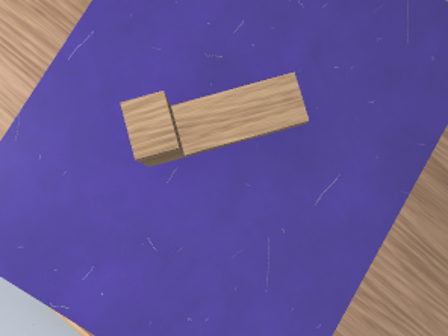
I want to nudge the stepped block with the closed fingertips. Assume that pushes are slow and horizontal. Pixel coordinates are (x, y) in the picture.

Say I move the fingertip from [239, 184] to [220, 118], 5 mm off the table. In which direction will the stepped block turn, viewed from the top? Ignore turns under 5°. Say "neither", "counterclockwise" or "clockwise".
counterclockwise
